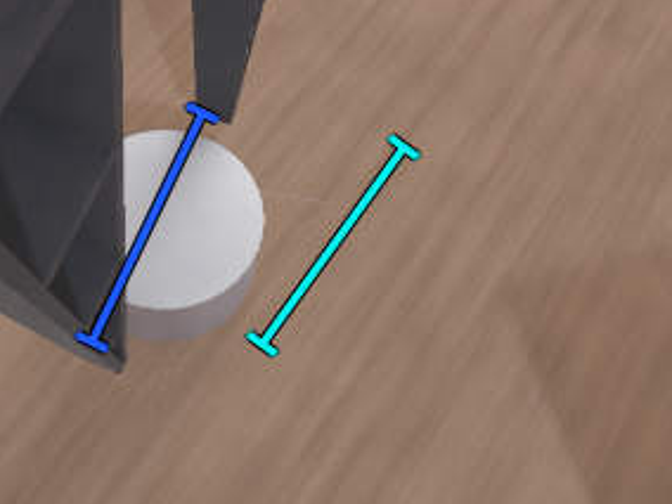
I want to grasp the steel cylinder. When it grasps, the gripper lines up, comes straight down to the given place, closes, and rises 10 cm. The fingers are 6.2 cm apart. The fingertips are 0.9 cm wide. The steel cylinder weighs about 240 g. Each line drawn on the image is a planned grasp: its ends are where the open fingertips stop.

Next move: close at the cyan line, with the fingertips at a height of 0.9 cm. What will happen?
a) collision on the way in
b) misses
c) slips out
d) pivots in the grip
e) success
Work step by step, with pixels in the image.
Open fingertips: [262, 344] and [403, 147]
Way in: clear.
Between the pads: nothing. They close 0.6 cm to the side of it.
Answer: b
